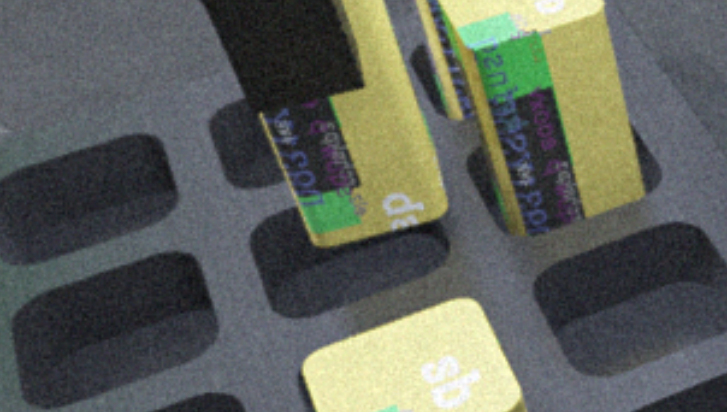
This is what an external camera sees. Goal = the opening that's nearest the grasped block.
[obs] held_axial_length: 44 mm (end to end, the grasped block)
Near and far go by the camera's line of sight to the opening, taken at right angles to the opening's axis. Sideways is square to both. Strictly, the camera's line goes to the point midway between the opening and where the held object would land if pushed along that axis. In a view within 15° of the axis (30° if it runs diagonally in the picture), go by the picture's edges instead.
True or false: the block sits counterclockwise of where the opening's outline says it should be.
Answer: False.
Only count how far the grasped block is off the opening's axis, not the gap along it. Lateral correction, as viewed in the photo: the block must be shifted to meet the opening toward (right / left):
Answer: Left
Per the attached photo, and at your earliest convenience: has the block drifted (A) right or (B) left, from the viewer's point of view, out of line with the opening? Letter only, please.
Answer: A
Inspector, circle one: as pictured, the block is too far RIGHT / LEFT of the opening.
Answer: Right
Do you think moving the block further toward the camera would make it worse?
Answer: No
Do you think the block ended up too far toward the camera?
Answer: No
